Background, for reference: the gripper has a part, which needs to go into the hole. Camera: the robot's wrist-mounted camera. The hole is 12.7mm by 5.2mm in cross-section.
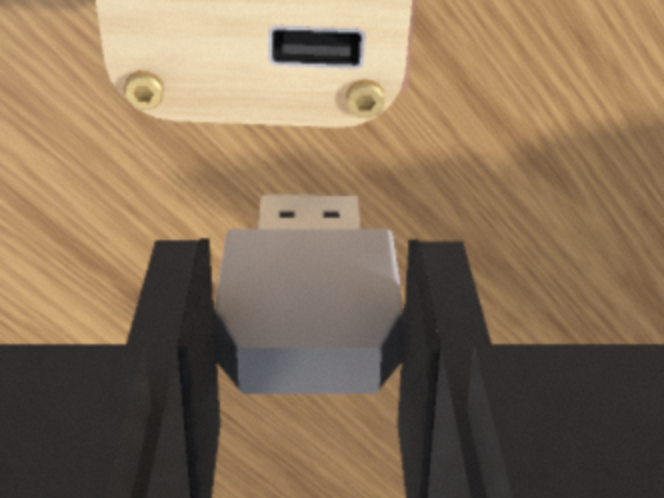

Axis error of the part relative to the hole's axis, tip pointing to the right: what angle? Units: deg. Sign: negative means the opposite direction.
-1
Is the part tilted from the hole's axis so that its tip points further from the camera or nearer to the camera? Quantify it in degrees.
13° further
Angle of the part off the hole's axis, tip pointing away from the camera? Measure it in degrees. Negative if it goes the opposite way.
13
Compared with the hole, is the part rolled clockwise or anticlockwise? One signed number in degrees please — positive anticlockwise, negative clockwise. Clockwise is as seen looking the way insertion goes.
1
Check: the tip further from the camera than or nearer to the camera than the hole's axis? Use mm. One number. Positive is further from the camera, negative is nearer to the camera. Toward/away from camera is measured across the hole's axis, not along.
4.7
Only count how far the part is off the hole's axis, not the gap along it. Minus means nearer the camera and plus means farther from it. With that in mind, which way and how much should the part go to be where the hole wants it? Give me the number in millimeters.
-4.7 mm
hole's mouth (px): (316, 47)
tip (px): (309, 211)
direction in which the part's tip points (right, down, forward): [-0.01, -0.56, 0.83]
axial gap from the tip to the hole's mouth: 31.6 mm
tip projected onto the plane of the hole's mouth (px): (317, 76)
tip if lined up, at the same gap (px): (308, 180)
